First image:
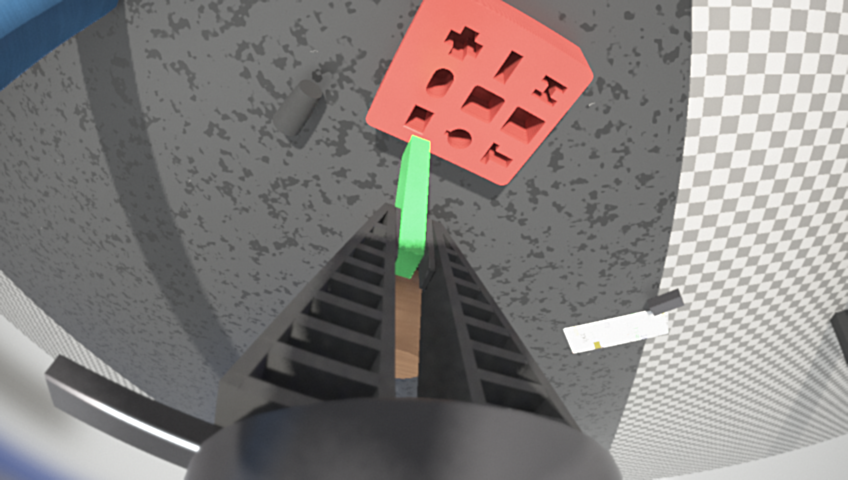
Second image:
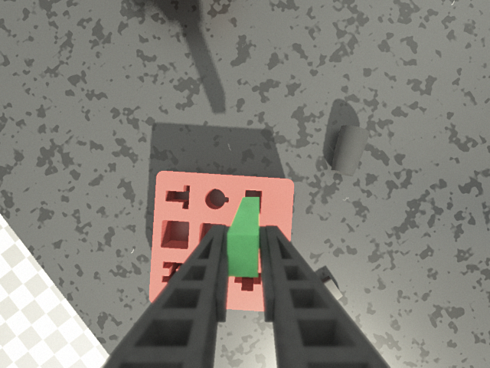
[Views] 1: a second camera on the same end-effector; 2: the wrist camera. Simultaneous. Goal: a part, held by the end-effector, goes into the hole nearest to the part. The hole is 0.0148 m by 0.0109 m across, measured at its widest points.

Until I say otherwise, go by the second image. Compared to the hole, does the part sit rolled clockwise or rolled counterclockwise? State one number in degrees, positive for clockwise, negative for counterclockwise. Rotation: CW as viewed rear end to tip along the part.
-4

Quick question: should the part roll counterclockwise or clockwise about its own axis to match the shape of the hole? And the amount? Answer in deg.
4° clockwise

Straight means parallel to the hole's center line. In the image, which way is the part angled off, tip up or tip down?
Tip up

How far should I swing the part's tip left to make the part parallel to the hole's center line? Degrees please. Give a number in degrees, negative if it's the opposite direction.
2

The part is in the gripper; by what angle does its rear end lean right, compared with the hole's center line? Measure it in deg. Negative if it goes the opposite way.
-2

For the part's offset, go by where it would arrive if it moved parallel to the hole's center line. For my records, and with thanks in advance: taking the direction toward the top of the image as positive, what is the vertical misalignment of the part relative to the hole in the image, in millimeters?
-1.9 mm

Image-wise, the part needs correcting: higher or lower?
Higher

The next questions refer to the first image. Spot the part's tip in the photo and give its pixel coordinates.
(416, 148)

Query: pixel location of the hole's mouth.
(418, 119)

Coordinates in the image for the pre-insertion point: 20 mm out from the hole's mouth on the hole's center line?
(414, 140)

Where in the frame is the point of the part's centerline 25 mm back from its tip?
(413, 178)

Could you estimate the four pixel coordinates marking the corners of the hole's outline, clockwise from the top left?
(415, 104), (434, 113), (422, 134), (403, 125)

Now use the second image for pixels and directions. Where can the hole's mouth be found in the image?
(252, 201)

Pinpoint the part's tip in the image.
(250, 208)

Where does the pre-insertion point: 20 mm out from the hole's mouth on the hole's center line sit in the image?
(253, 203)

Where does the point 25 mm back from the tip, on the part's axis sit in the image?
(249, 218)

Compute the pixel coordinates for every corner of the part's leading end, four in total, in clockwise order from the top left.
(242, 196), (259, 196), (259, 220), (242, 220)

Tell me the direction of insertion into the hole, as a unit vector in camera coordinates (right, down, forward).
[0.01, -0.01, 1.00]

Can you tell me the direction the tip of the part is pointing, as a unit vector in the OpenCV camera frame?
[0.05, -0.10, 0.99]

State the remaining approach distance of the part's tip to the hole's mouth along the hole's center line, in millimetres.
28.9 mm

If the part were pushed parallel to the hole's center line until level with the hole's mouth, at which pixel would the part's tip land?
(250, 204)

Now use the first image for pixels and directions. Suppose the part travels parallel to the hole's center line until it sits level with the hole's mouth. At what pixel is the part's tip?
(422, 118)

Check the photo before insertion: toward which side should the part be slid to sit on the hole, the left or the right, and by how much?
The left, 1.9 mm

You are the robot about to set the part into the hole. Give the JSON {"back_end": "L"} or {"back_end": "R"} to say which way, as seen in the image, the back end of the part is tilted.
{"back_end": "R"}

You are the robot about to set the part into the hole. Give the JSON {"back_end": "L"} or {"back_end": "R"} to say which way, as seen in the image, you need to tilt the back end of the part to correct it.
{"back_end": "L"}
